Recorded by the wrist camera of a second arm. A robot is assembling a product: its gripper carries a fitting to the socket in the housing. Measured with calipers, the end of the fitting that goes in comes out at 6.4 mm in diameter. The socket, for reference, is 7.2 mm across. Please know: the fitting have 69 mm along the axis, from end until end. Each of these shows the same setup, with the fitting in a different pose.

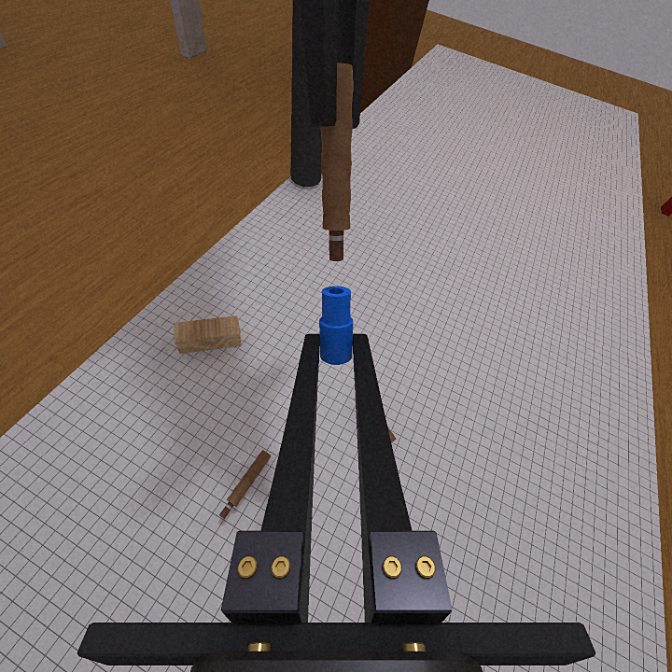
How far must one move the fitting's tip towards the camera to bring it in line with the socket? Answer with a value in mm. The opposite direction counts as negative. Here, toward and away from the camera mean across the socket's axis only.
0.0

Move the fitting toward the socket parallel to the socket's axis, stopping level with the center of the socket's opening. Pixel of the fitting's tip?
[336, 291]

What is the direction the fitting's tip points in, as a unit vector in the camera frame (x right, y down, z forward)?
[0.00, 0.88, 0.48]

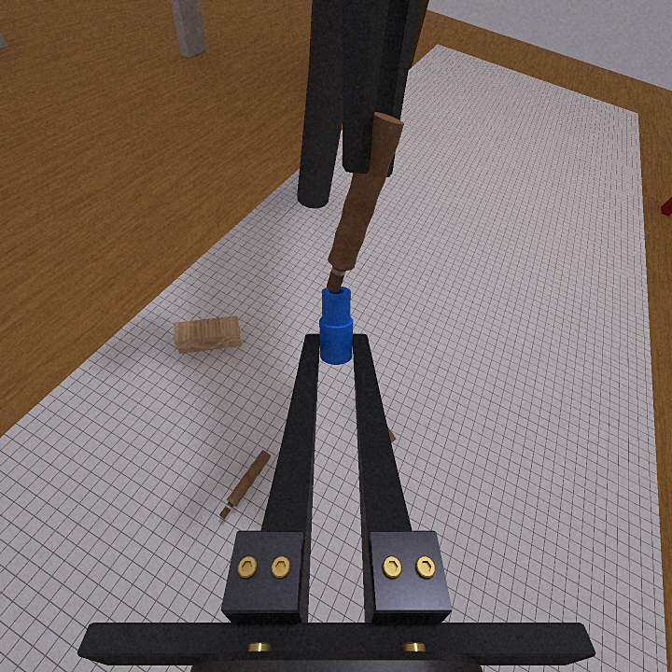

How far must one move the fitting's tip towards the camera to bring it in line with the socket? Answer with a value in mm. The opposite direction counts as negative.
-3.4

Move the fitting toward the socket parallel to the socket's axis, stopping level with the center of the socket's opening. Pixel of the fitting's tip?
[333, 293]

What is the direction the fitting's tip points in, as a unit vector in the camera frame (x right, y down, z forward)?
[-0.27, 0.71, 0.65]

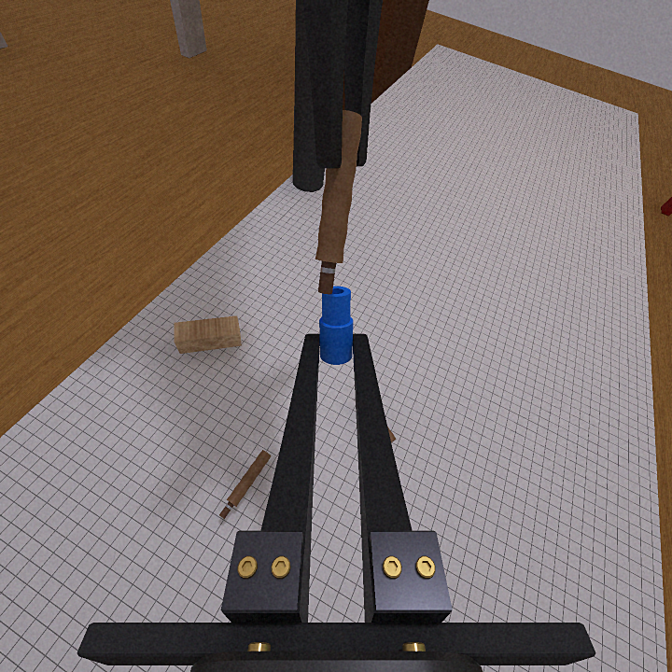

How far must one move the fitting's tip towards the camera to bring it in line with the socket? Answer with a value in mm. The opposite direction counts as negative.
-10.1

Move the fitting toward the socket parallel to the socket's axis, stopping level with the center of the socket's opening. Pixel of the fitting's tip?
[325, 299]

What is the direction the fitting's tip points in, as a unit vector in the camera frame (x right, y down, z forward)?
[-0.14, 0.95, 0.27]

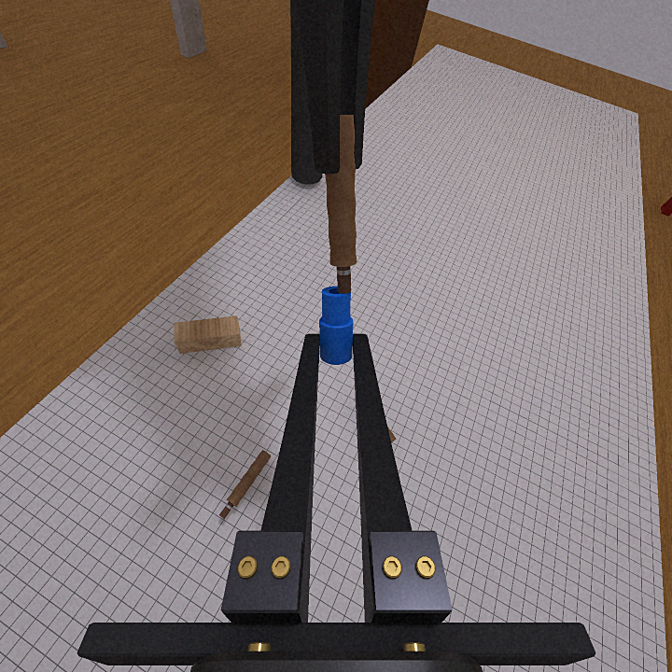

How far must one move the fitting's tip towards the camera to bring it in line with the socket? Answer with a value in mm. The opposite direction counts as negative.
-0.9

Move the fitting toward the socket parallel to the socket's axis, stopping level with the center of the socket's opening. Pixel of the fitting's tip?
[344, 291]

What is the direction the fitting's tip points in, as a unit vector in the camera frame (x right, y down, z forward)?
[0.05, 0.87, 0.50]

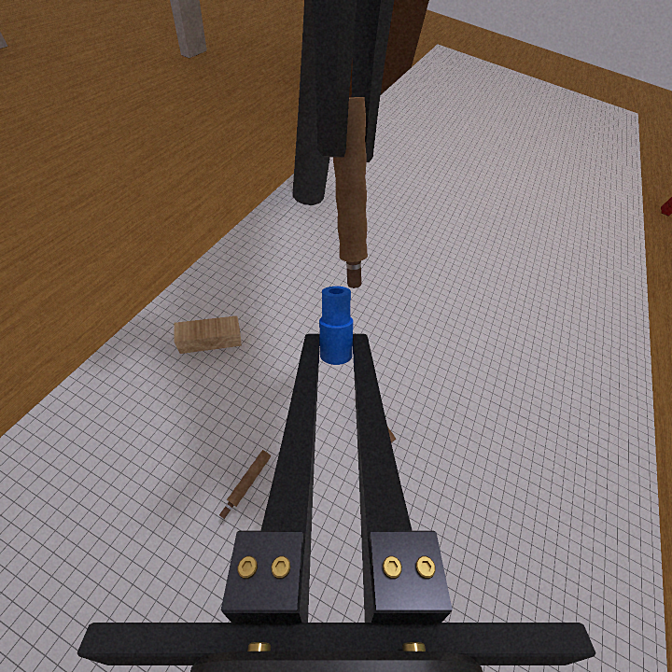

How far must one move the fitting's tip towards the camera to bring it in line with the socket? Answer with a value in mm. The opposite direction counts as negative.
-5.1

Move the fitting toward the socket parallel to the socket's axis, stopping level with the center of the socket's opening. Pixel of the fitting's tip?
[354, 295]

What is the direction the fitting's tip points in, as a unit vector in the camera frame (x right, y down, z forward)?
[0.07, 0.80, 0.59]

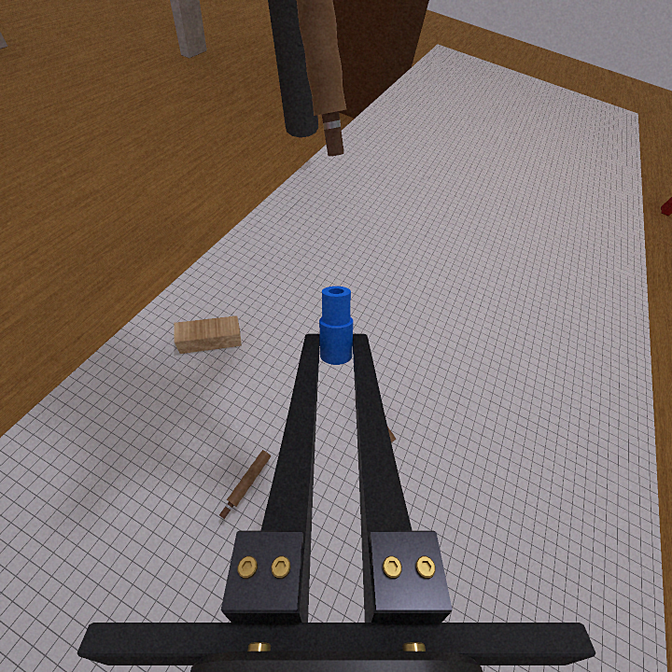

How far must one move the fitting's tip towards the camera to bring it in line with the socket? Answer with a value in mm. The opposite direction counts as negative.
-2.1

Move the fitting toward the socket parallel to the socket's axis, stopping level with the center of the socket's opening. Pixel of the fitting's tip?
[335, 292]

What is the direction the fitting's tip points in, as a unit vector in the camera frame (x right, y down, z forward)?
[0.16, 0.82, 0.54]

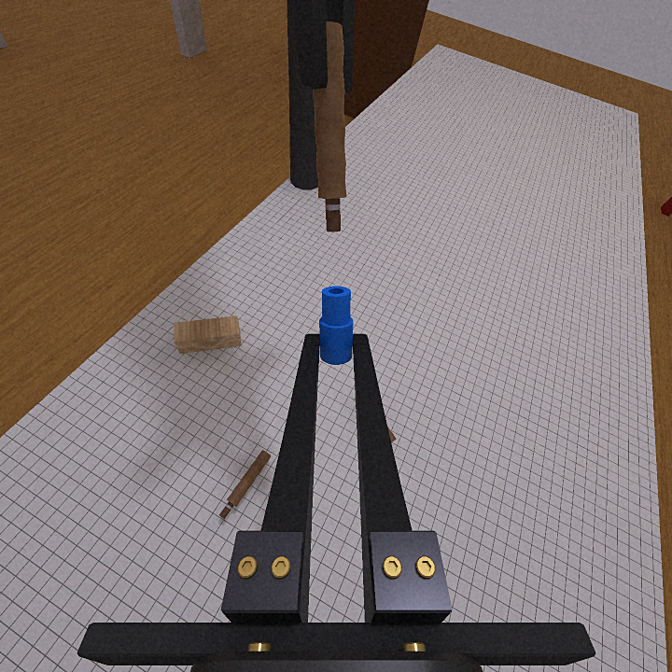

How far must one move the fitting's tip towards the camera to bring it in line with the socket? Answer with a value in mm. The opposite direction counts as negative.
3.3

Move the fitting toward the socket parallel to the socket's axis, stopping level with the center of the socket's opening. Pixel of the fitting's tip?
[333, 288]

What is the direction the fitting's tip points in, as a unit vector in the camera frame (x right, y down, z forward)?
[0.03, 0.89, 0.45]

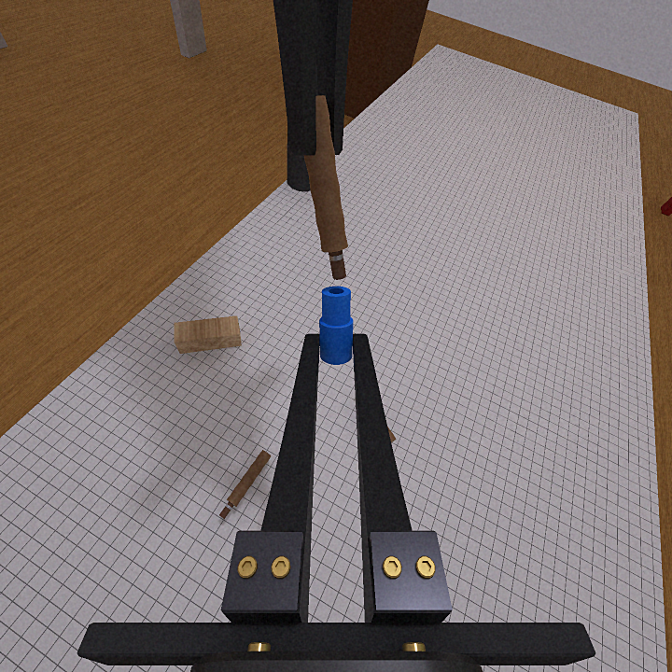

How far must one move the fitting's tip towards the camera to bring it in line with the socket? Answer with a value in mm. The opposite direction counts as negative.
0.8

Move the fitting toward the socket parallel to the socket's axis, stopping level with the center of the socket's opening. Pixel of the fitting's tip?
[339, 290]

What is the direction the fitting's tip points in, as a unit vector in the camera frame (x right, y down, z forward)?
[0.16, 0.86, 0.49]
